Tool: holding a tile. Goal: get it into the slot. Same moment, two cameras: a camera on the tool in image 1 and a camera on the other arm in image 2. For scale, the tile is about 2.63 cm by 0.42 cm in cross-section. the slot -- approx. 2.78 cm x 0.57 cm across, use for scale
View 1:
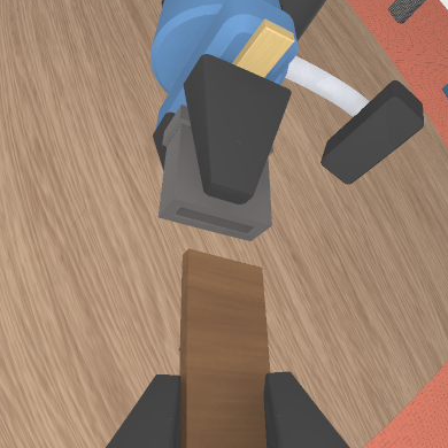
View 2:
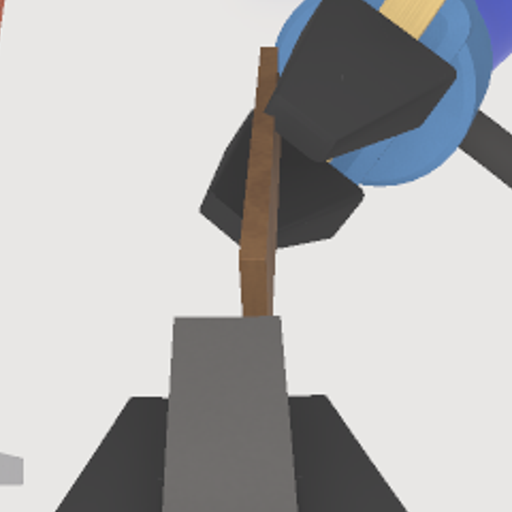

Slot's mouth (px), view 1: (215, 222)
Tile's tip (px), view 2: (255, 317)
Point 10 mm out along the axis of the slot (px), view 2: (227, 347)
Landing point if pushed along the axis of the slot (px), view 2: (259, 392)
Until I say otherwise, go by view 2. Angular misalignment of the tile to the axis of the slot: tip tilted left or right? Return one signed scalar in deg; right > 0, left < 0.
-5
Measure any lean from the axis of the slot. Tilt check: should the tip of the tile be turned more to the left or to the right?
right
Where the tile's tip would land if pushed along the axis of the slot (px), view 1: (224, 217)
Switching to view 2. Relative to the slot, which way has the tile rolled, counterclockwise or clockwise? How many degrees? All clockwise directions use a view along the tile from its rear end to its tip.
3 degrees clockwise
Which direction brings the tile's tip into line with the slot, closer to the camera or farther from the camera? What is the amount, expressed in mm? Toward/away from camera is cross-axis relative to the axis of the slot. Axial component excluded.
0.8 mm farther
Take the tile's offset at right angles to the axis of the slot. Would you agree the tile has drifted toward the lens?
Yes
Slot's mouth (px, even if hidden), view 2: (228, 397)
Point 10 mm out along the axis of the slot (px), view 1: (214, 249)
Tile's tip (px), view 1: (223, 261)
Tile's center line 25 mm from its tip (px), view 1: (226, 338)
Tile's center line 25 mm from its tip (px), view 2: (262, 221)
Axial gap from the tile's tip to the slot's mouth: 15.7 mm
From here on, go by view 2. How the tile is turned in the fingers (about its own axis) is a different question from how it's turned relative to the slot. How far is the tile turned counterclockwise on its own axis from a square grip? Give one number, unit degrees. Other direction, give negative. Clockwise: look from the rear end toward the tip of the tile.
-31
